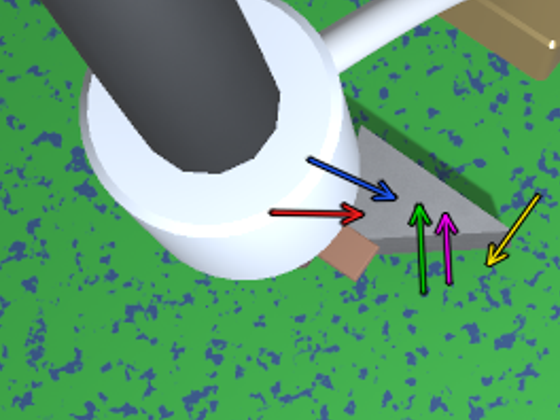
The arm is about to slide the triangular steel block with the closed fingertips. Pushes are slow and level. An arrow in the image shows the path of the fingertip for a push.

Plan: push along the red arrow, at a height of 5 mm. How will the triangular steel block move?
It slides along with almost no turn.
